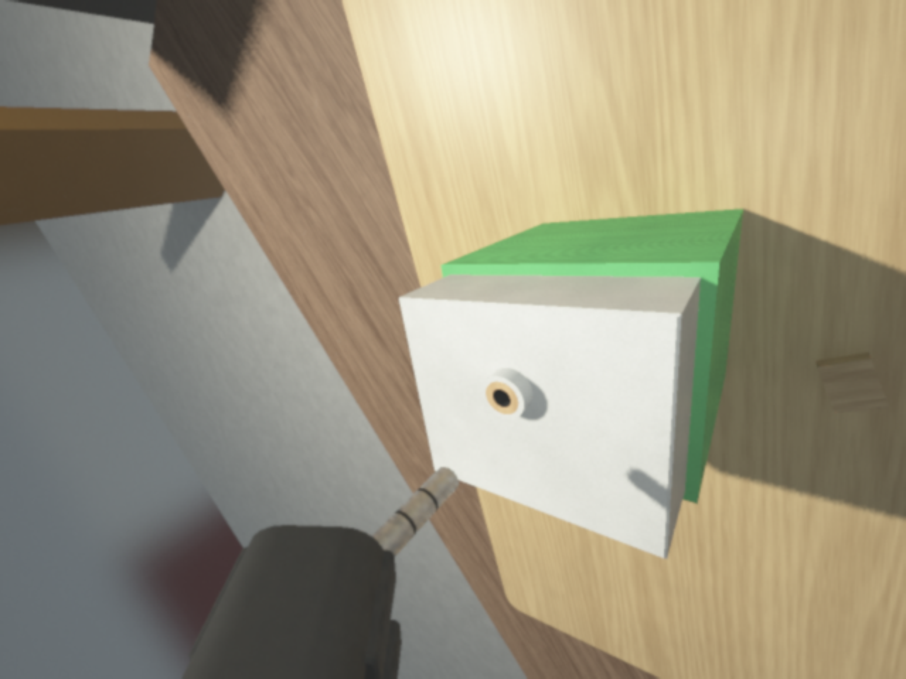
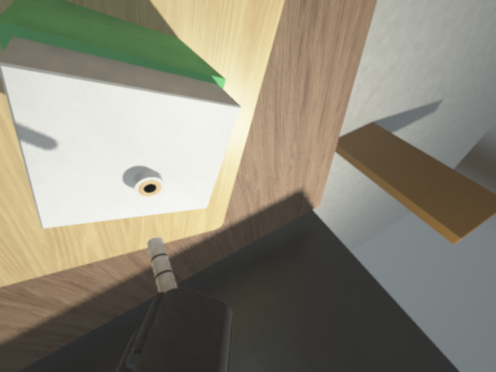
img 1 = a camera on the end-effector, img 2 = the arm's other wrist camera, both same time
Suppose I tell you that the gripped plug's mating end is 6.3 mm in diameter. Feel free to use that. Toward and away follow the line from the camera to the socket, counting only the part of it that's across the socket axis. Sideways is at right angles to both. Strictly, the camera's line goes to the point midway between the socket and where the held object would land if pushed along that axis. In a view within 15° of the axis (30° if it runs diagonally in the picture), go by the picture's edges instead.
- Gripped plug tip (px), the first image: (450, 475)
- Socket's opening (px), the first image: (501, 398)
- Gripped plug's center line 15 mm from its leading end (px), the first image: (410, 517)
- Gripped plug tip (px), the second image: (154, 240)
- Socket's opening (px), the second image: (150, 188)
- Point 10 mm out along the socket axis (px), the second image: (154, 201)
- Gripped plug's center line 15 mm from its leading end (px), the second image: (162, 271)
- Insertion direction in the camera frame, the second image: [-0.47, -0.65, 0.60]
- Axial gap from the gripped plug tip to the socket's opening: 34.9 mm
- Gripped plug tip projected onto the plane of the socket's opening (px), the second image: (139, 187)
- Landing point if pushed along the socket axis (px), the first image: (516, 404)
